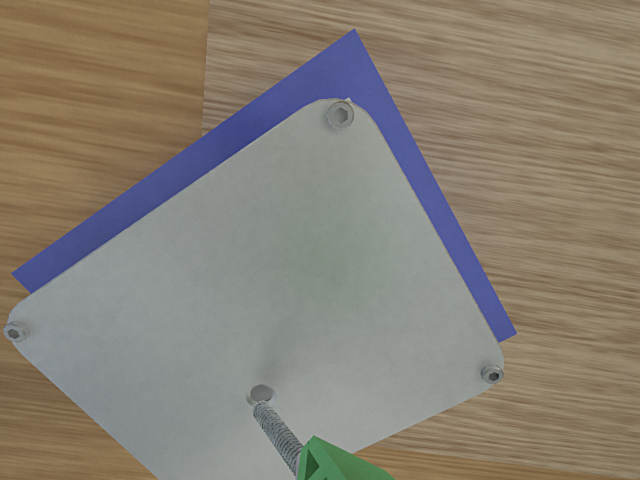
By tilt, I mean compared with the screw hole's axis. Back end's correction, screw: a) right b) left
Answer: b
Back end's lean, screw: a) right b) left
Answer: a
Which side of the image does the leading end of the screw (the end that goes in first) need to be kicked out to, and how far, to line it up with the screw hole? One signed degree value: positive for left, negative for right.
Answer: -28°
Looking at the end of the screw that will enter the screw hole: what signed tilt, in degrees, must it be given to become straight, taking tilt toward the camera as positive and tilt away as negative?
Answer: 18°
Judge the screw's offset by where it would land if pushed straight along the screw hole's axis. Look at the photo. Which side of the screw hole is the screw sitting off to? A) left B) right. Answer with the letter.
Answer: B
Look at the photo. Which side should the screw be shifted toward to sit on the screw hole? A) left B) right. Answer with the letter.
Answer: A
